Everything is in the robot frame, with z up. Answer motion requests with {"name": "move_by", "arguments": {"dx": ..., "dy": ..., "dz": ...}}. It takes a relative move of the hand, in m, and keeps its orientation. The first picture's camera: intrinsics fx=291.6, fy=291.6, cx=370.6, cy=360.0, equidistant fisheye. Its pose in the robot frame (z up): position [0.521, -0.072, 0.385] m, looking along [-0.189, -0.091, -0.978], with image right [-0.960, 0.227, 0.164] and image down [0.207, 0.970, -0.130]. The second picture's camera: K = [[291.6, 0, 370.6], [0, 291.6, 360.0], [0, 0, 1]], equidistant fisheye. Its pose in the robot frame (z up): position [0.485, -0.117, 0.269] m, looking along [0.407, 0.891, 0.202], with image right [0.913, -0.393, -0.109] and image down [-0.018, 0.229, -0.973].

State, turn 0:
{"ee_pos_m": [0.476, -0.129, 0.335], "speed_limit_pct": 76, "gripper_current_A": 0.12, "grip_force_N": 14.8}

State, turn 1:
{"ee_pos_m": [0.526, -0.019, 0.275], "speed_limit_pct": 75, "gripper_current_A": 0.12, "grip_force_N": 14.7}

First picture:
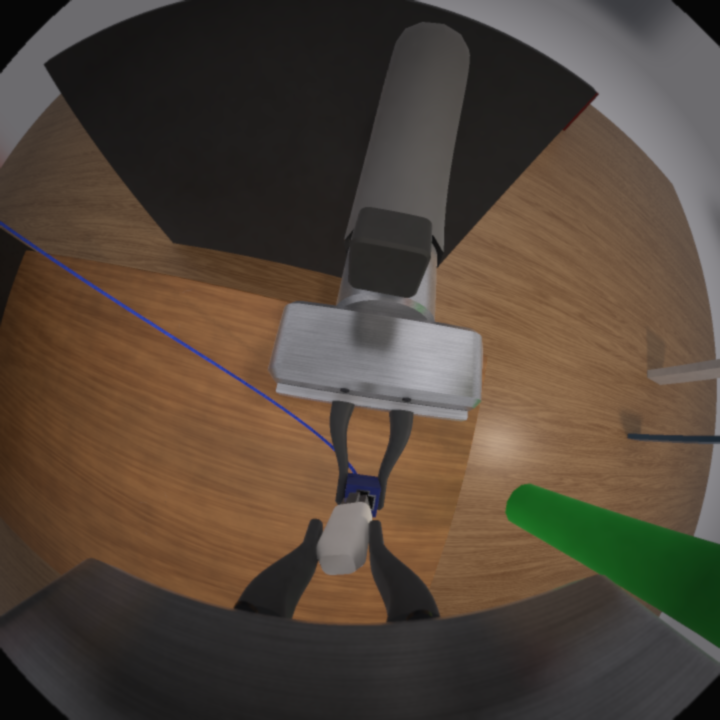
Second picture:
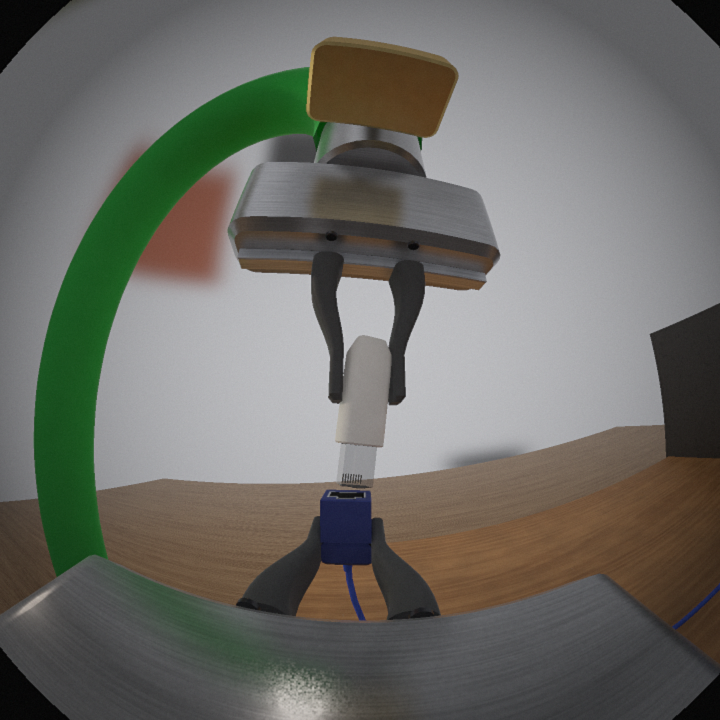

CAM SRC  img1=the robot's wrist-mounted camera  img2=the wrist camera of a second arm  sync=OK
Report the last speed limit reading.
75%
